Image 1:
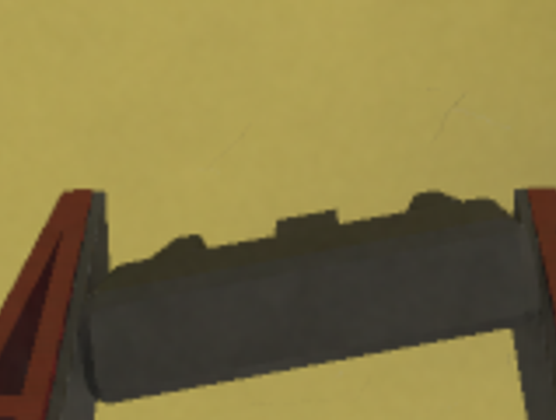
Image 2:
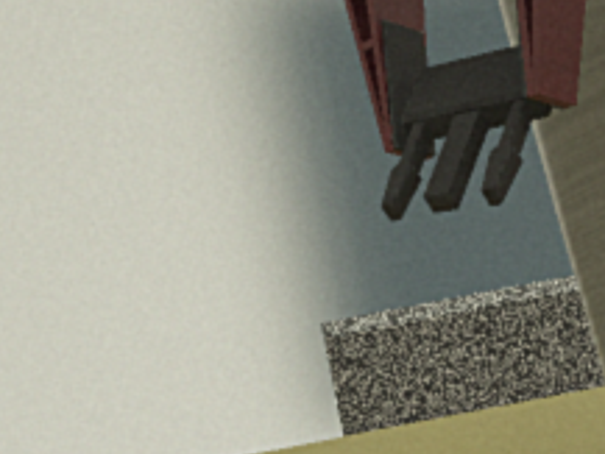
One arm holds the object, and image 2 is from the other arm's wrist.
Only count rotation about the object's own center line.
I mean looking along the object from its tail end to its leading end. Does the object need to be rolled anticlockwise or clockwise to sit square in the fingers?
Clockwise
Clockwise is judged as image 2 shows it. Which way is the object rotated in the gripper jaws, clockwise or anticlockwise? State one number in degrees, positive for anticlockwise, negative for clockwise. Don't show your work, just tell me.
-9
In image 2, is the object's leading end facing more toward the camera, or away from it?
Toward
